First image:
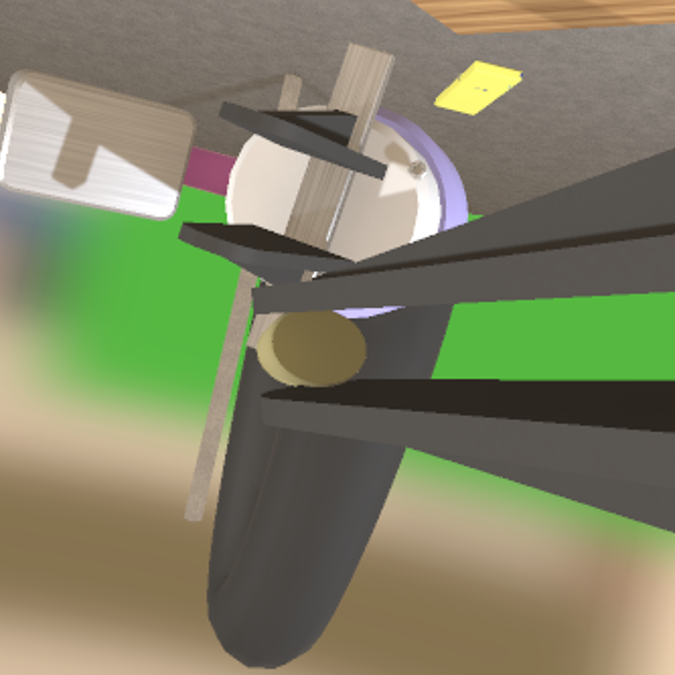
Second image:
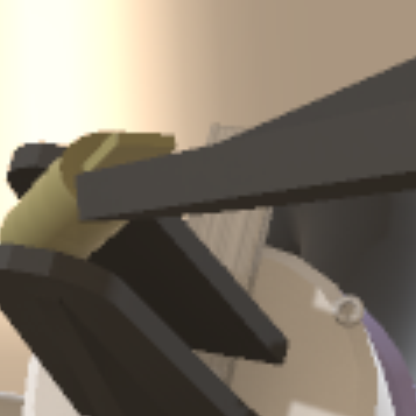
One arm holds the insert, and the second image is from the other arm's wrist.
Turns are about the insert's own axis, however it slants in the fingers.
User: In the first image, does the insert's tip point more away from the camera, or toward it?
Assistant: away
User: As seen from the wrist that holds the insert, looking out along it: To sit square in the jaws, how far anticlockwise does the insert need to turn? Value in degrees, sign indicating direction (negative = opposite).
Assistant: 18
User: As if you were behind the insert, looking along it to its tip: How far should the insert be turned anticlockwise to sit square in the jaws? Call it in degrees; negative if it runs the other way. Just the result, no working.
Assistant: 18
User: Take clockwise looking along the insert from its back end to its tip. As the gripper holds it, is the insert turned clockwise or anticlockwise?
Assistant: clockwise
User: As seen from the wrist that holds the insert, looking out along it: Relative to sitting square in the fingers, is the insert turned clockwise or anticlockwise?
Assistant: clockwise
